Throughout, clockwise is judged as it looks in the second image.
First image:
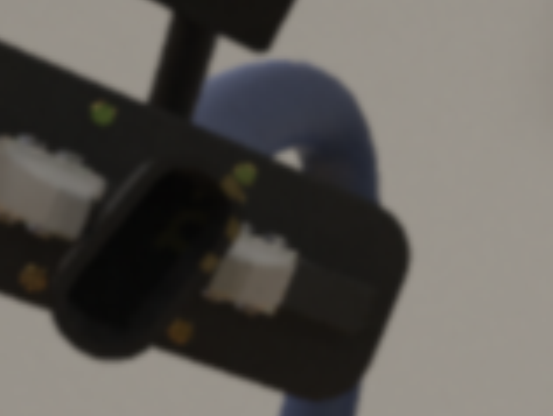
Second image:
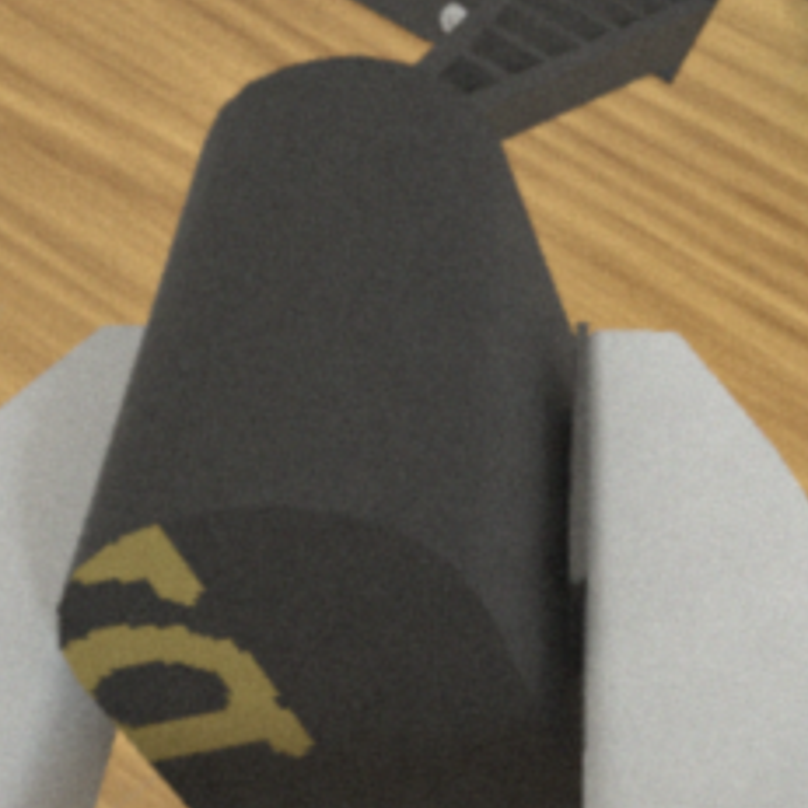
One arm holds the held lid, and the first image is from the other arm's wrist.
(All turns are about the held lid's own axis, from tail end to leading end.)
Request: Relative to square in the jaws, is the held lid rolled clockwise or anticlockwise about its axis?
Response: Anticlockwise
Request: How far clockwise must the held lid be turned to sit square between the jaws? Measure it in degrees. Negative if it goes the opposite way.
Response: 16
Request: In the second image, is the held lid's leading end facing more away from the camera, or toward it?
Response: Away
